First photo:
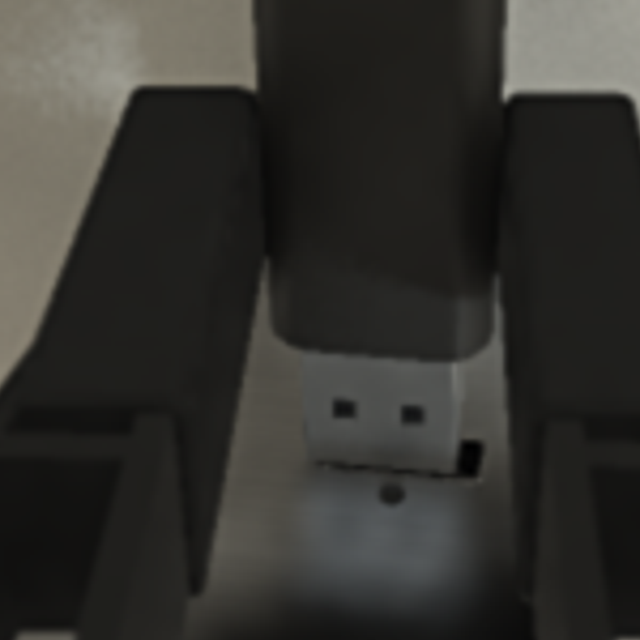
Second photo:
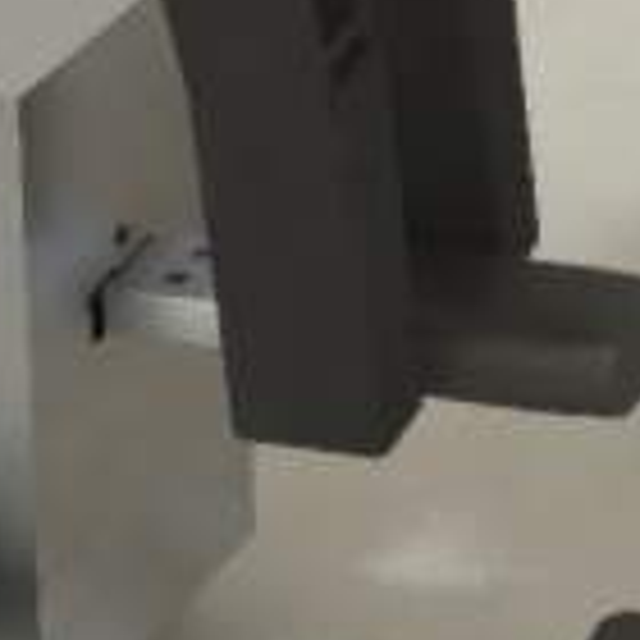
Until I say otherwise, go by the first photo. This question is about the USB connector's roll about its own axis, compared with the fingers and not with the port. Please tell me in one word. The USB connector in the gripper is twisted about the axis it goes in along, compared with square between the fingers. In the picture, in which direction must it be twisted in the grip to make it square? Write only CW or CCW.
CCW
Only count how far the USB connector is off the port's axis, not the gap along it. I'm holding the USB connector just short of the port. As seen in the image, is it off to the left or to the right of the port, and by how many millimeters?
To the left, 2 mm
